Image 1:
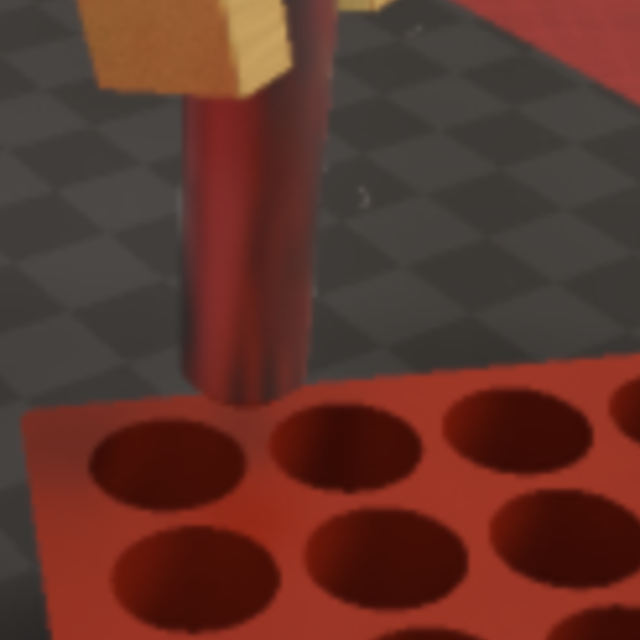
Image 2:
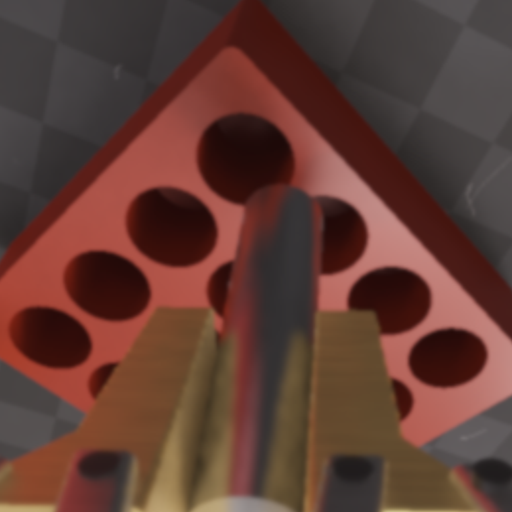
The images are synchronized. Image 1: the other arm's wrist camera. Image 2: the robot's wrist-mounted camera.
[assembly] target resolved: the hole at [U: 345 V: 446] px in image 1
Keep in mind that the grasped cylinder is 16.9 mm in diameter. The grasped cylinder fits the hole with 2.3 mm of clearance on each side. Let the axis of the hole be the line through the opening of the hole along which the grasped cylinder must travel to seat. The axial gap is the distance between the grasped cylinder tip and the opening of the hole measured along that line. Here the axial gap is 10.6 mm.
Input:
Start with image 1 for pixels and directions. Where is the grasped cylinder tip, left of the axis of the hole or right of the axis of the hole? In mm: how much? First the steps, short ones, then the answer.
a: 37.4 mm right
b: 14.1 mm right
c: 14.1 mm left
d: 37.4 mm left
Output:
Tip at x=242, y=379, hole at x=345, y=446
Gap along the axis ≈ 10.6 mm
Pushed straight in, it lands at x=244, y=448
Its miss has a component of 101.9 px left
Scale that way ≈ 7.21 px/mm
Offset = 101.9 / 7.21 = 14.1 mm
Final answer: c
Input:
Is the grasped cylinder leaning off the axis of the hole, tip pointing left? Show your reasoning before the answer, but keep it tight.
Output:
Tip at x=242, y=379
30 mm back along its center line: x=253, y=153
If it were straight, that would be at x=238, y=148
The difference has a component of 15.5 px right
At about 8.51 px/mm, that's 15.5 / 8.51 = 1.8 mm
Its tail end leans asin(1.8 / 30) = 3° that way, so its tip points left
Final answer: yes
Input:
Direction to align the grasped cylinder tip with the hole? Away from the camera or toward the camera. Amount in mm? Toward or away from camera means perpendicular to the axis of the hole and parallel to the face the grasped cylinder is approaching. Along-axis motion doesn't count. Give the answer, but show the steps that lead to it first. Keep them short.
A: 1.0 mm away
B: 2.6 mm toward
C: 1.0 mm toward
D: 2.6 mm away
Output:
Image 1: tip at x=242, y=379, hole at x=345, y=446
Image 2: tip at x=283, y=214, hole at x=322, y=237
Let g be the gap along the axis, d the offset away from image 1's camera, and s the offset to the right in image 1
s ≈ -14.1 mm
In image 1 it looks 8.0 mm out along the axis: 0.83 g + 0.55 d + 0.02 s = 8.0
In image 2 it looks -8.6 mm across the axis (right is positive): 0.84 d + 0.55 s = -8.6
Solving: g = 10.6 mm, d = -1.0 mm
Final answer: A
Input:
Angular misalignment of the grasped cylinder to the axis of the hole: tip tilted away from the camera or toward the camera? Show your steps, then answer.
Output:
Tip at x=242, y=379
30 mm back along its center line: x=253, y=153
If it were straight, that would be at x=238, y=148
The difference has a component of 4.8 px toward the camera
At about 3.97 px/mm, that's 4.8 / 3.97 = 1.2 mm
Its tail end leans asin(1.2 / 30) = 2° that way, so its tip points away from the camera
Final answer: away
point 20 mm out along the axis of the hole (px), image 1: x=351, y=311
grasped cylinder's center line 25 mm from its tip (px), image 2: x=274, y=289
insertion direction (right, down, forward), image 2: [0.01, -0.66, 0.75]
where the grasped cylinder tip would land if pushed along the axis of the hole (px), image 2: x=286, y=191
